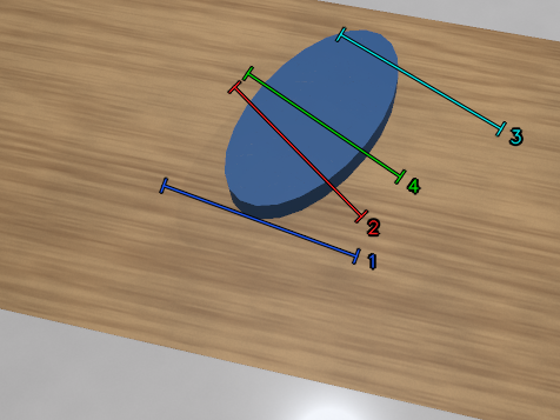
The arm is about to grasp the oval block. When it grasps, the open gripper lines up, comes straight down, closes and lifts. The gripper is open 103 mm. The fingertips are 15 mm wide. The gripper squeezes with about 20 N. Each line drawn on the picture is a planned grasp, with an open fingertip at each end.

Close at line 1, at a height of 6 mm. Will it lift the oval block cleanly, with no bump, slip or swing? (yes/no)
no
